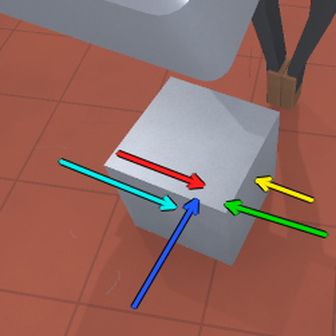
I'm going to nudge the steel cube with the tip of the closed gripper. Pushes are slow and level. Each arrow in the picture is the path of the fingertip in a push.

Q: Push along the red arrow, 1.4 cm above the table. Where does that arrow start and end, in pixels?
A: From (118, 153) to (201, 185)

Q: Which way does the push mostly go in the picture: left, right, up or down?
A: right

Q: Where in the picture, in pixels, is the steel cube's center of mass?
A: (202, 173)

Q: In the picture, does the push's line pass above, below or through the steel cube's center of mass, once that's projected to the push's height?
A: Through it

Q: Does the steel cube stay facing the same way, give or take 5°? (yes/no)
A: yes
